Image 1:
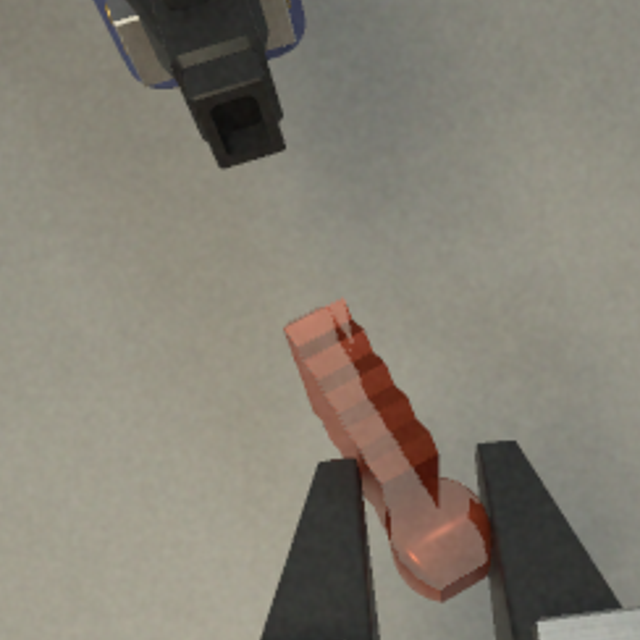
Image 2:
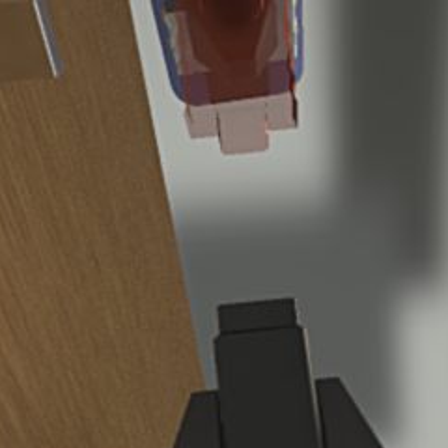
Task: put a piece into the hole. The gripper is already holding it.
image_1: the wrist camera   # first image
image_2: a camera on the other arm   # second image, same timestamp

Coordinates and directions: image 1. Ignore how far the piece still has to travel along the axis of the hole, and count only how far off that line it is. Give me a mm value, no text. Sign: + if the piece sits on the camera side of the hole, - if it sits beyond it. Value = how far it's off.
1.9
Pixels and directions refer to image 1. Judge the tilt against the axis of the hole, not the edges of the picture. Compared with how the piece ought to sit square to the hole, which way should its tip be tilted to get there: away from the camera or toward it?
Toward it
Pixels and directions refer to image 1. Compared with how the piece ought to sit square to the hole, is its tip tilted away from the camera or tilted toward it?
Away from the camera
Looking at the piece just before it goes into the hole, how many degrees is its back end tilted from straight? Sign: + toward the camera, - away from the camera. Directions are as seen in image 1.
+1.6°
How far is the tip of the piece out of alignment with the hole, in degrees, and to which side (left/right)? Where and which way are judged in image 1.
12.6 degrees, left
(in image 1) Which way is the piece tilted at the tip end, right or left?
Left
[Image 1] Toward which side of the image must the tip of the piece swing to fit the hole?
Right
